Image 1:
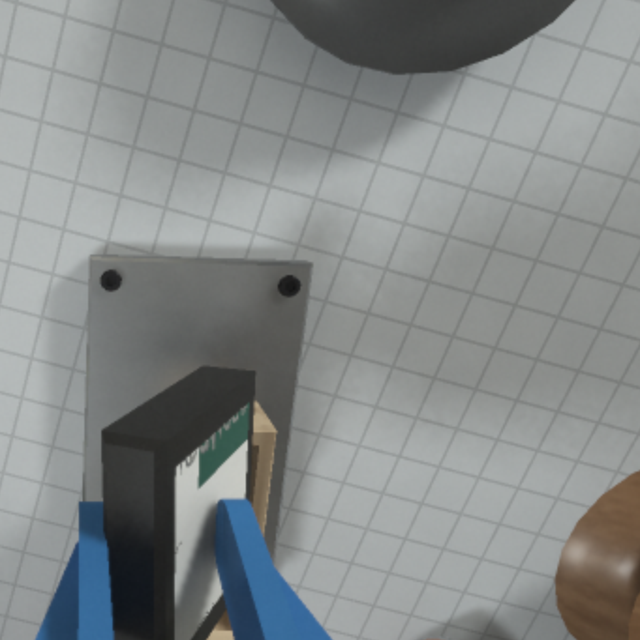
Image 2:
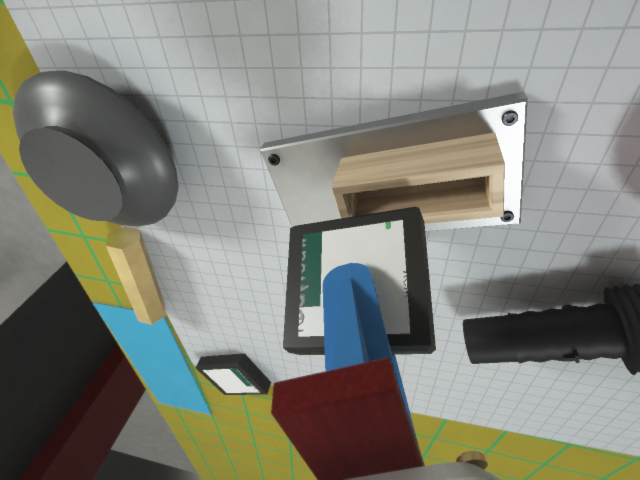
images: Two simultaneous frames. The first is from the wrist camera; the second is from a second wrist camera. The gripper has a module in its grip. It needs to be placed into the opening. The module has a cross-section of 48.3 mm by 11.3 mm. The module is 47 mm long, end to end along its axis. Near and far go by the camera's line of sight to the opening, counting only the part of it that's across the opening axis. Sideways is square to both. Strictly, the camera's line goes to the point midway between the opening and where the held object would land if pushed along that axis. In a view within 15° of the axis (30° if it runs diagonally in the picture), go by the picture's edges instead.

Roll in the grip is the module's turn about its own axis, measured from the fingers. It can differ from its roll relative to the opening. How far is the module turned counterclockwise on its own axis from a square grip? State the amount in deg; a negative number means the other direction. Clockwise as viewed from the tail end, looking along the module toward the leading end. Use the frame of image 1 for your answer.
1

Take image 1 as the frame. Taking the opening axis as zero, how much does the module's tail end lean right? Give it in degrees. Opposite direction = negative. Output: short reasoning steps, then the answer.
Leading end at (227, 473)
30 mm back along its center line: (172, 531)
If it were straight, that would be at (254, 539)
The difference has a component of 75.3 px left
At about 5.58 px/mm, that's 75.3 / 5.58 = 13.5 mm
Its tail end leans asin(13.5 / 30) = 27° that way, so its leading end points right
Final answer: -27

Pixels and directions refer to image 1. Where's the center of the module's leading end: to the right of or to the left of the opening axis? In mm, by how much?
7.5 mm right

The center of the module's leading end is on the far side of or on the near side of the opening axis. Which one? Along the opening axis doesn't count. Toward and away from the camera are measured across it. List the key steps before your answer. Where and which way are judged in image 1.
Image 1: leading end at (227, 473), opening at (217, 544)
Image 2: leading end at (354, 221), opening at (414, 201)
Let g be the gap along the axis, d the offset away from image 1's camera, and s the offset to the right in image 1
s ≈ 7.5 mm
In image 1 it looks -14.2 mm out along the axis: 0.5 g + 0.86 d - 0.04 s = -14.2
In image 2 it looks 7.5 mm out along the axis: 0.57 g - 0.42 d - 0.71 s = 7.5
Solving: g = 7.4 mm, d = -20.5 mm
Final answer: near side

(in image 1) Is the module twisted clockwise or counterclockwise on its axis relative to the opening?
counterclockwise
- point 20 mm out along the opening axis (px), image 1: (231, 591)
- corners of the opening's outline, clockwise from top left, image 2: (345, 195), (489, 177), (489, 208), (352, 221)
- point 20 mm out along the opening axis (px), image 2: (413, 236)
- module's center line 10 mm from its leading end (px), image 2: (355, 246)
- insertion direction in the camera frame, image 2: [0.22, -0.65, 0.73]
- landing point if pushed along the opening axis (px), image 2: (357, 209)
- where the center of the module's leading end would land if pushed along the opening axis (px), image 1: (222, 460)
